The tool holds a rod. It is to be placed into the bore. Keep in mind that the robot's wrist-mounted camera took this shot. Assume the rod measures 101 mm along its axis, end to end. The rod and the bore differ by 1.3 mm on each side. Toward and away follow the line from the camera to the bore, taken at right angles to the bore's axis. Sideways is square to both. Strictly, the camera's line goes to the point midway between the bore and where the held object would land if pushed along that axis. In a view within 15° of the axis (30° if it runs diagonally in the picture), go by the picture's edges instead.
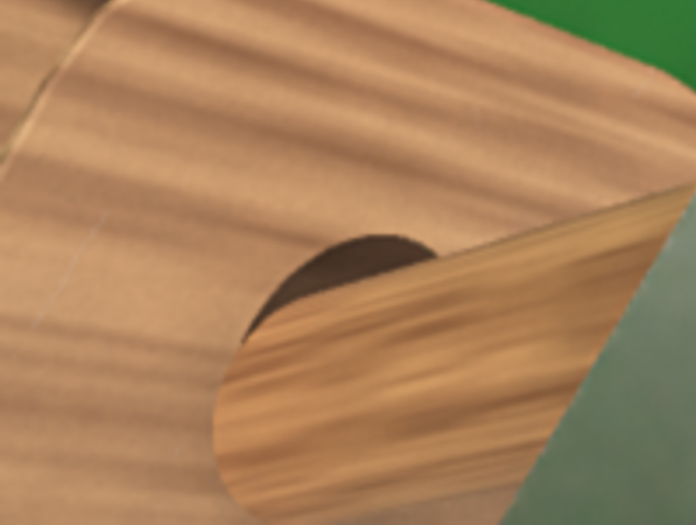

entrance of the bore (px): (353, 356)
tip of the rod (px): (321, 405)
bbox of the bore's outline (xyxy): [229, 234, 461, 485]
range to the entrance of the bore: 15.2 cm
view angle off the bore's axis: 32°
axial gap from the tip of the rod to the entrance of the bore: 4.8 mm
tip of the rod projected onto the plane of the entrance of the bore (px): (291, 394)
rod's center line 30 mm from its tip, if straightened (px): (538, 488)

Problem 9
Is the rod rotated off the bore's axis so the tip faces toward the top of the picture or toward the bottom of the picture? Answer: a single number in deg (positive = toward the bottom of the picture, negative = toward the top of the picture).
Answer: 18

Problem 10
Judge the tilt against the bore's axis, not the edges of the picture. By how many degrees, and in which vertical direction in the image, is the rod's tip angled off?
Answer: 18° down

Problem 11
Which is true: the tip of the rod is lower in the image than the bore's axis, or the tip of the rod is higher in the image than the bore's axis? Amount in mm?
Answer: lower, 4.1 mm

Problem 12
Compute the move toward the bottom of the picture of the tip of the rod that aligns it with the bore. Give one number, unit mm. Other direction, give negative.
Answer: -4.1

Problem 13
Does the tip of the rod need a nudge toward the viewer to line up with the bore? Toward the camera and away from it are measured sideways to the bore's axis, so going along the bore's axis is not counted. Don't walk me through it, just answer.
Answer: no

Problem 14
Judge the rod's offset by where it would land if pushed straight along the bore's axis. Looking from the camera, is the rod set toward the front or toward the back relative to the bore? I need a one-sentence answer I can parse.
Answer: It is set toward the front.
